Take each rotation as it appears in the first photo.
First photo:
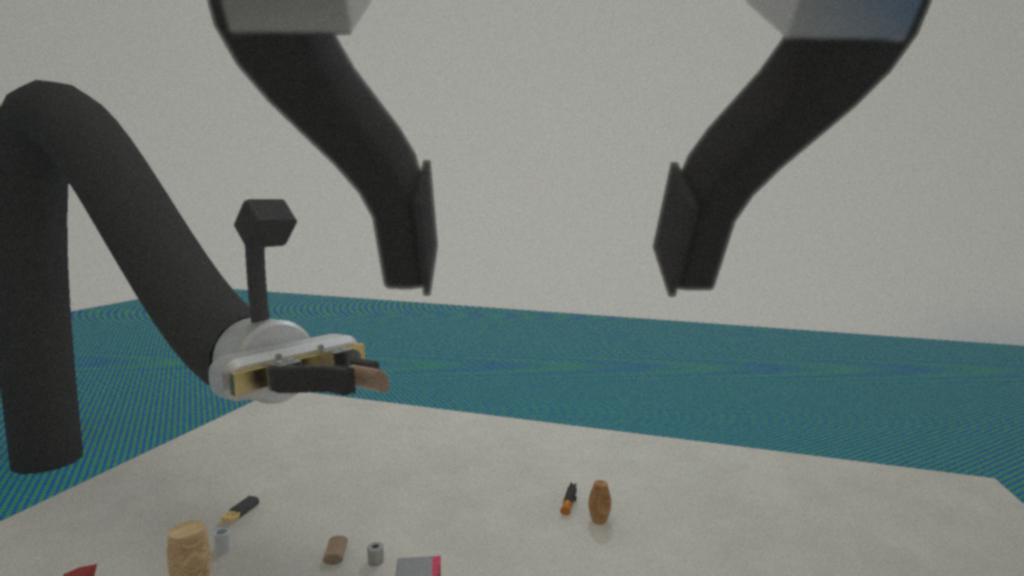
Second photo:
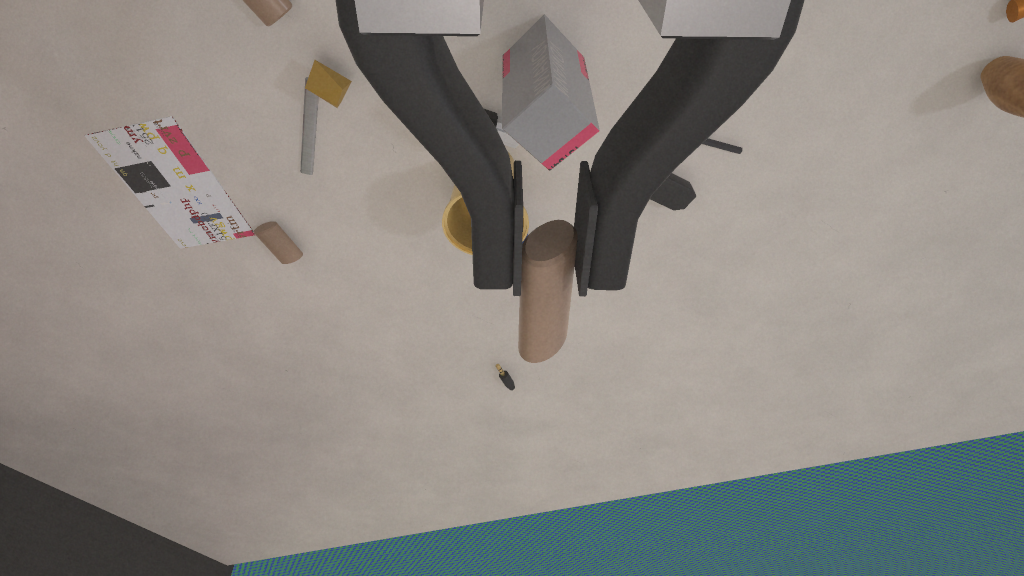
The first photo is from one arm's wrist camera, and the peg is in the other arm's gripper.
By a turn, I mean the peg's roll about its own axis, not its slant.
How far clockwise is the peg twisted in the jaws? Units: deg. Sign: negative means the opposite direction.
-27
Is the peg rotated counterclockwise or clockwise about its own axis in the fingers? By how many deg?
Counterclockwise, 27 degrees
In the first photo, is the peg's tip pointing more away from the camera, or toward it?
Toward
